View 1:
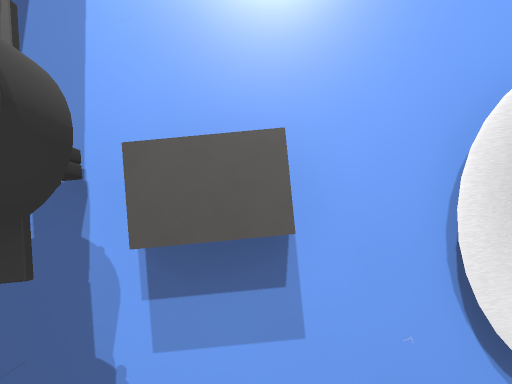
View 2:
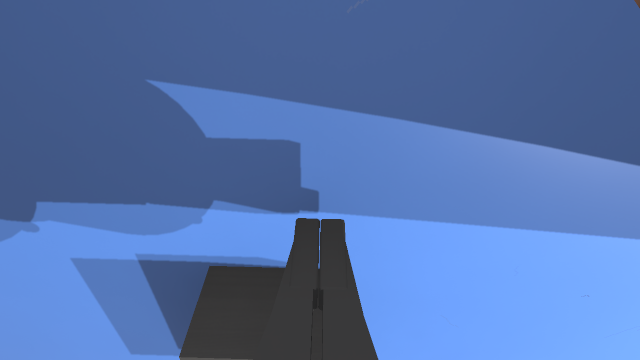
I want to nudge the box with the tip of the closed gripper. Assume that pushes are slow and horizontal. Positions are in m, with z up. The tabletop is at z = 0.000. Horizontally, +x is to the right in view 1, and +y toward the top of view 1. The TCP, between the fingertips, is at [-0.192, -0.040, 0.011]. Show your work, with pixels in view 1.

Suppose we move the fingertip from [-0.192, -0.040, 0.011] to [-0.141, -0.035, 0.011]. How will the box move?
Center of mass: [211, 190]
Path: [71, 165] to [170, 156]
Looking along the push, its line passes 0.021 m left of the center of mass.
Pushing on the left turns it clockwise.
Answer: It slides, and turns clockwise by about 10° (seen from above).
